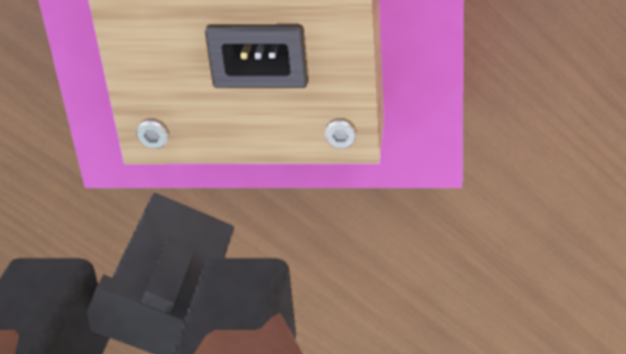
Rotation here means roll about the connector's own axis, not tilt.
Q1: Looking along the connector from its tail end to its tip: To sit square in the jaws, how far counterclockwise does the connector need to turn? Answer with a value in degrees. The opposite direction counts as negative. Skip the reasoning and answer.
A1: +28
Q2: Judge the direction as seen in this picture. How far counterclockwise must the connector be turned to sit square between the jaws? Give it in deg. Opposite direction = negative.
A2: +28
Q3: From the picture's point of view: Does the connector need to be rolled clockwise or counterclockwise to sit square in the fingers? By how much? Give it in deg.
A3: 28° counterclockwise
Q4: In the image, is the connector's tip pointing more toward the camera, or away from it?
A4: away
